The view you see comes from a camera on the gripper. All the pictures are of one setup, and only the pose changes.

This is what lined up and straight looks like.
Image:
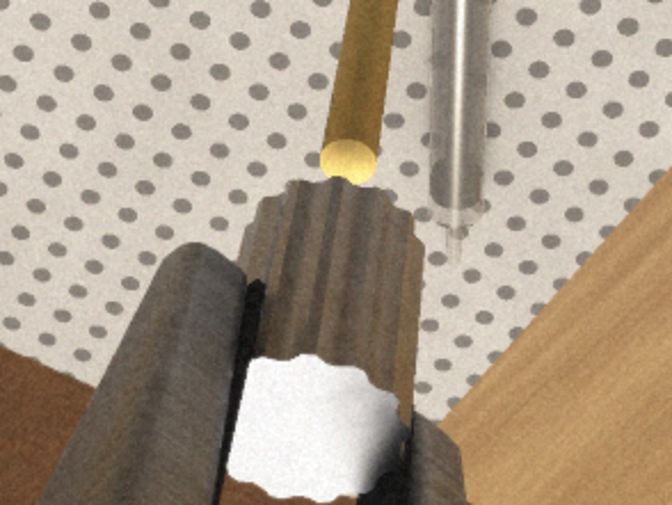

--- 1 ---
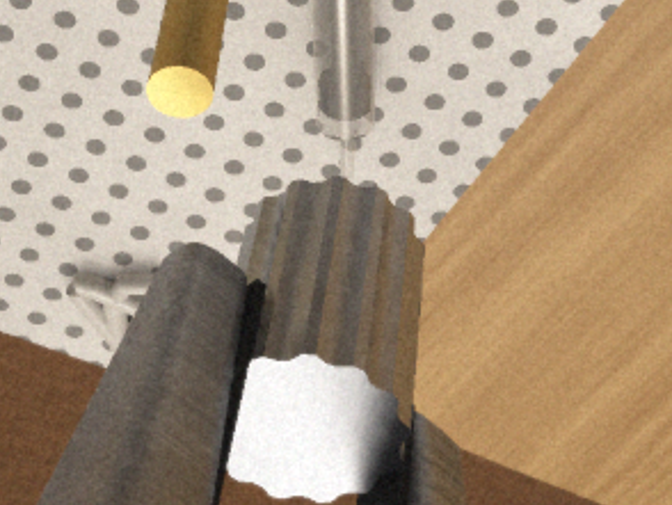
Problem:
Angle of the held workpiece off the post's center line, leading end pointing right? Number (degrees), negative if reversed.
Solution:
+5
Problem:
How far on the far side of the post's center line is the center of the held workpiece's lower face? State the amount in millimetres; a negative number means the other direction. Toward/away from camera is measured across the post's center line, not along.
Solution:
+15
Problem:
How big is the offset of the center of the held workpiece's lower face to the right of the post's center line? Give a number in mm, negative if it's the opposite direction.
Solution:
+15
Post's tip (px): (179,92)

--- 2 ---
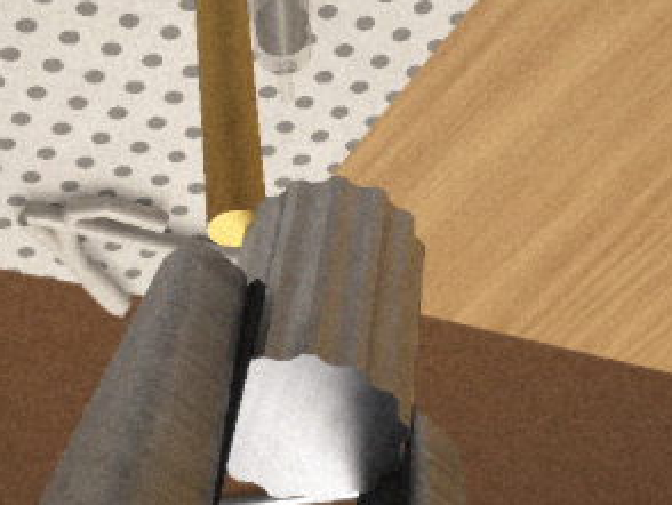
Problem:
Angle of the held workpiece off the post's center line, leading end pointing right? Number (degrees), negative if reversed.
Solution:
+12
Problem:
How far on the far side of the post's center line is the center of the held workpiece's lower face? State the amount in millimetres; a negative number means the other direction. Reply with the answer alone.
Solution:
-1
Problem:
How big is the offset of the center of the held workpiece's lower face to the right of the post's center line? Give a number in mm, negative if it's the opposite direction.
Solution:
+9
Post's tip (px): (237,228)

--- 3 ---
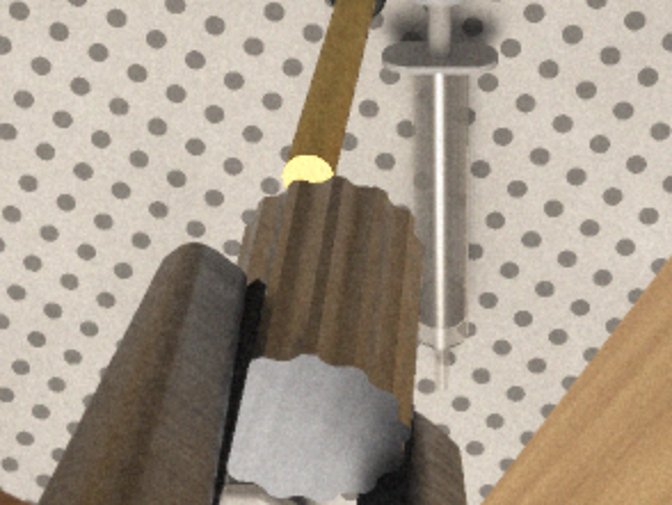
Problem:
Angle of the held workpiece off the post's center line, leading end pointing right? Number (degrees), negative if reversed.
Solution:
-2
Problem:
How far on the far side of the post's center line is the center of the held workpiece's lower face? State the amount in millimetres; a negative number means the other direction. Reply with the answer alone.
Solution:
-9
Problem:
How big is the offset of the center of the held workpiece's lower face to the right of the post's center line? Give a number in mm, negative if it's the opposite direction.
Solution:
+4
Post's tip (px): (308,177)

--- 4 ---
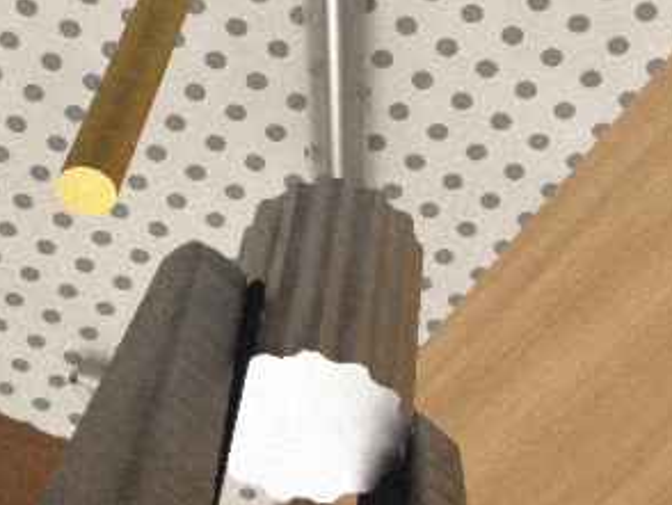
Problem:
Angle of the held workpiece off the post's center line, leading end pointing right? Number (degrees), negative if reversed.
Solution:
0
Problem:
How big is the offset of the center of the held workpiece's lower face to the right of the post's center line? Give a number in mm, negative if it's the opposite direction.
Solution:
+24
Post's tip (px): (85,191)

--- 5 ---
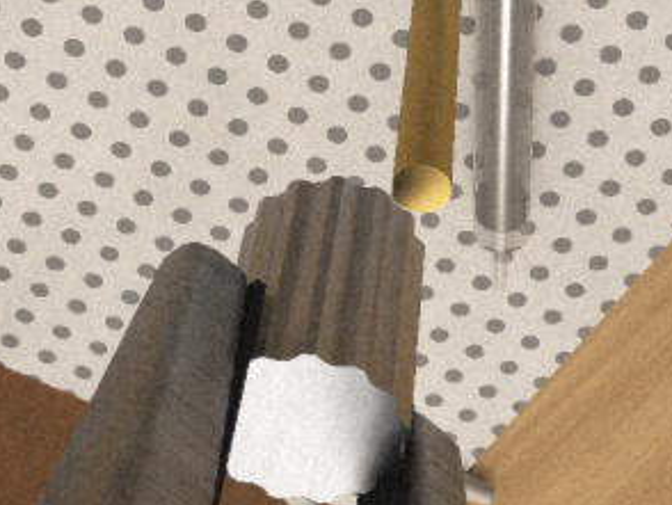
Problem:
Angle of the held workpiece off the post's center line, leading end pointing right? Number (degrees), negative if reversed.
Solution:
0
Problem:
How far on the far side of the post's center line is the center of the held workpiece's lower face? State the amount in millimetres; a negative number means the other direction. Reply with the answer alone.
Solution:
+3
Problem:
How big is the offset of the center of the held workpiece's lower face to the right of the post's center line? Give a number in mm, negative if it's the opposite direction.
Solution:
-8
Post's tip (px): (421,189)

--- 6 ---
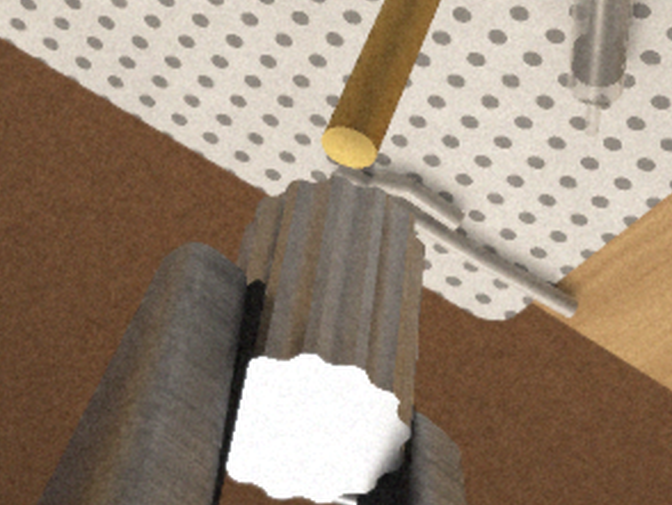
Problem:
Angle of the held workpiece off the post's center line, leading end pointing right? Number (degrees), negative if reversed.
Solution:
-9
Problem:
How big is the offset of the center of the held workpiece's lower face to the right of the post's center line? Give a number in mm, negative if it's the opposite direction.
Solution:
+2
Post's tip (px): (348,147)

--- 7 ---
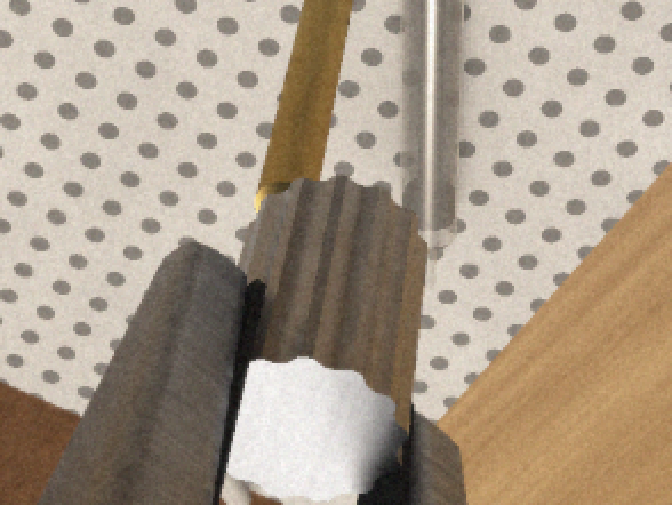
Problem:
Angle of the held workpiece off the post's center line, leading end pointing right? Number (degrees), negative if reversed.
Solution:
+1
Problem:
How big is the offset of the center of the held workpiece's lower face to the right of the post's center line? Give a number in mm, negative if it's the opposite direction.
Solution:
+6
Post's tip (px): (284,205)
